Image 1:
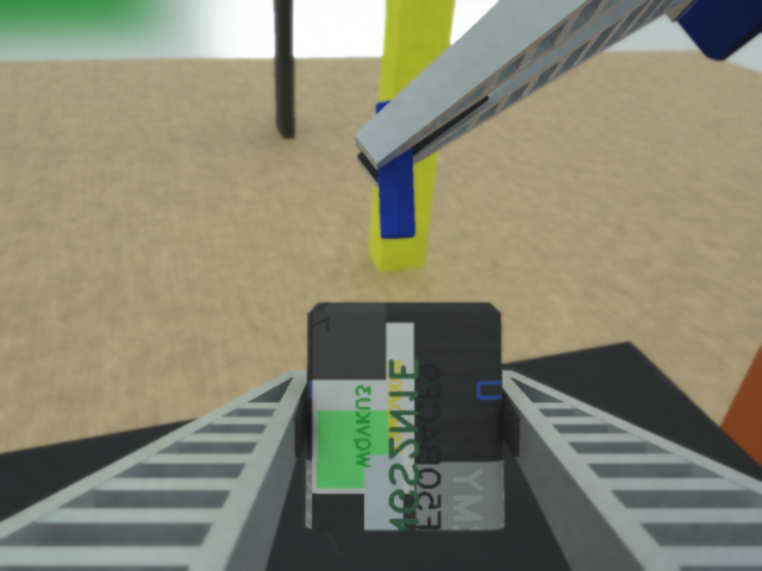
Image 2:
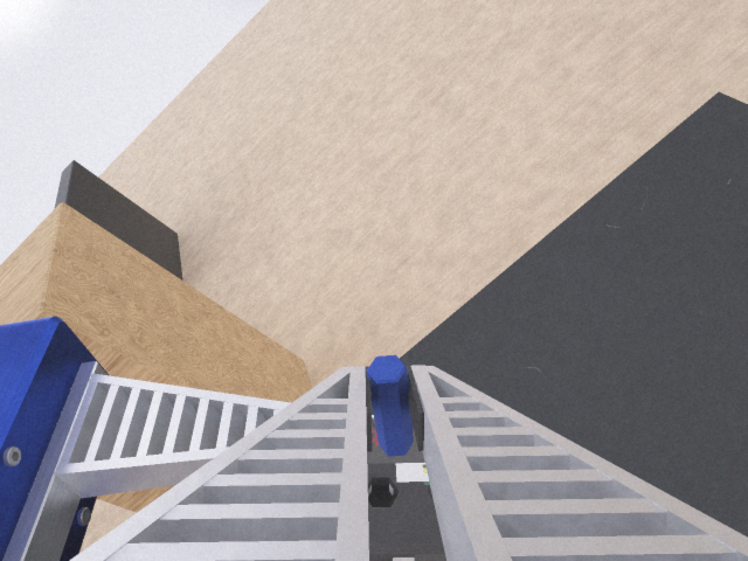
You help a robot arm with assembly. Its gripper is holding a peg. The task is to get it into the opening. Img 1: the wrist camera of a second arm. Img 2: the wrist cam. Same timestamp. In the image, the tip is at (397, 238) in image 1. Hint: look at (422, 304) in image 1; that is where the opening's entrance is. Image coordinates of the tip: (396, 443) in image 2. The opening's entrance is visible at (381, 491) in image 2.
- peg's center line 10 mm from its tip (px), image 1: (395, 183)
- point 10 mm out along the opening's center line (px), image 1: (421, 247)
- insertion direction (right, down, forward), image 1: [0.00, 1.00, -0.07]
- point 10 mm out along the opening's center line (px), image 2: (381, 467)
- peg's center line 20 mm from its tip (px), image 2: (388, 382)
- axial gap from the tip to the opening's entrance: 12 mm
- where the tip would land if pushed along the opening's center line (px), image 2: (394, 473)
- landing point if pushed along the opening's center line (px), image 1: (398, 305)

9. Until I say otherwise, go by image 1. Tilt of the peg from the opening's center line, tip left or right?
right

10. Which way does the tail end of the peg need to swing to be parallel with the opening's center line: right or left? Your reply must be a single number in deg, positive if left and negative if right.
-2

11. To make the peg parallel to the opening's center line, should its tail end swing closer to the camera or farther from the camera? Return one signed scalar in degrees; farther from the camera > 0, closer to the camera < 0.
6

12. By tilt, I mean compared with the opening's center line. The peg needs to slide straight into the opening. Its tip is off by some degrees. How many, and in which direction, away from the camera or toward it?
6 degrees, away from the camera.

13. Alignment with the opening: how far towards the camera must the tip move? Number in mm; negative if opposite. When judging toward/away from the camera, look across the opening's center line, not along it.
3

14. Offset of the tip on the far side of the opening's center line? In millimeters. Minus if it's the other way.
3

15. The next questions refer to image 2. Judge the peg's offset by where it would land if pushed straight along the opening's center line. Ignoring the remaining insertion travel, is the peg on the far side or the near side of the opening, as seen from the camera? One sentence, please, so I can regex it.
It is on the far side.

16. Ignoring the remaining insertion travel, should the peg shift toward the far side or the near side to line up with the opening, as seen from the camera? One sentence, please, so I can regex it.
It should shift toward the near side.
